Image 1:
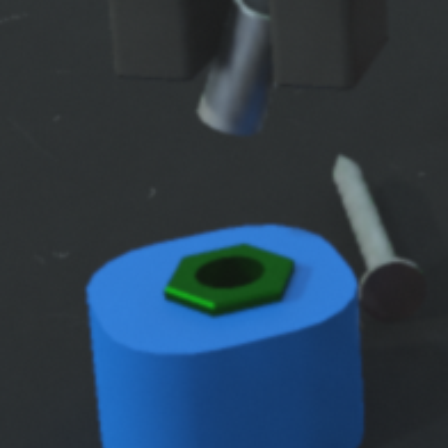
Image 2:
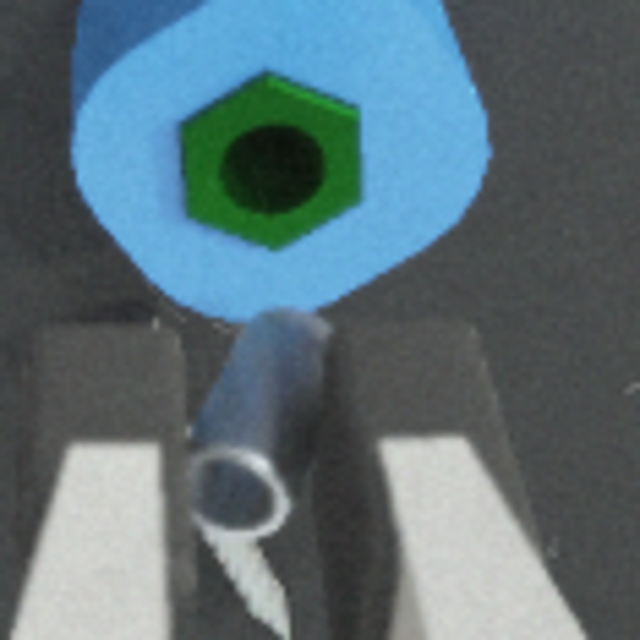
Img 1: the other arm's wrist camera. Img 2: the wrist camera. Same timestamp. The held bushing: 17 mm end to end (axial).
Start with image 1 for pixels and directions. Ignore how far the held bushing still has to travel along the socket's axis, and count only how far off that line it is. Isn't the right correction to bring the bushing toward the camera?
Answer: Yes
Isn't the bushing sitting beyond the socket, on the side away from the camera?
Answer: Yes
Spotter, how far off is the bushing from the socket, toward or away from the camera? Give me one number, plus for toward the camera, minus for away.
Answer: -4 mm
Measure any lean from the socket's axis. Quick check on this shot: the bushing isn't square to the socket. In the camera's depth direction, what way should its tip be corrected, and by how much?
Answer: Toward the camera, 5.7°
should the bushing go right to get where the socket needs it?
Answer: no
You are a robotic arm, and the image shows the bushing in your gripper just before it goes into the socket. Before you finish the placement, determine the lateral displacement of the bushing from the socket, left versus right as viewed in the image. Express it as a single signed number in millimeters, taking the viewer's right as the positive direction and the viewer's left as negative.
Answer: +1 mm
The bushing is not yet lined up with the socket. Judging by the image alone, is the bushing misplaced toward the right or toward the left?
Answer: Toward the right
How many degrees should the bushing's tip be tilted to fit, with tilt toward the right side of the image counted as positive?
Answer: 19.1°
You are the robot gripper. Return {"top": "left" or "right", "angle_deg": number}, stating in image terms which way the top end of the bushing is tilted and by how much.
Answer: {"top": "right", "angle_deg": 19.1}
